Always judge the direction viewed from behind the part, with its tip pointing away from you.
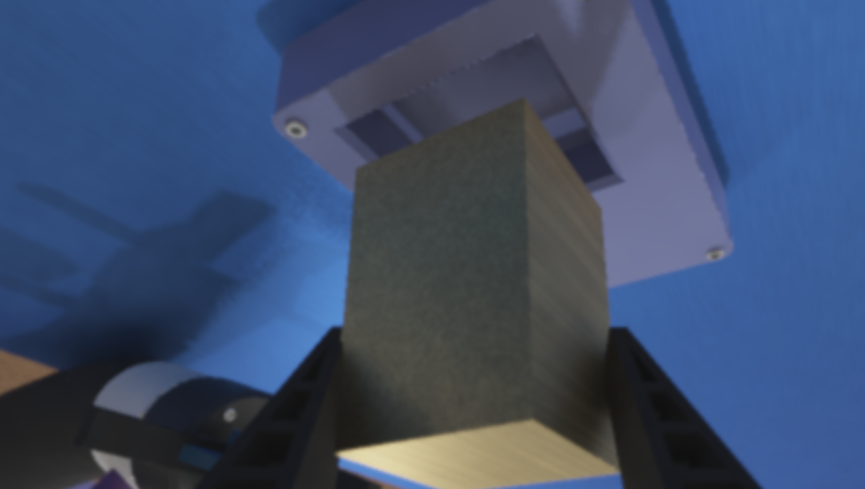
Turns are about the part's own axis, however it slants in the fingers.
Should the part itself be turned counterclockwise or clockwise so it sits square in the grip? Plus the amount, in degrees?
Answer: clockwise, 30 degrees

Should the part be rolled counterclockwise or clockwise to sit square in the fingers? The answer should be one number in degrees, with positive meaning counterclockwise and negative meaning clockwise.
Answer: -30
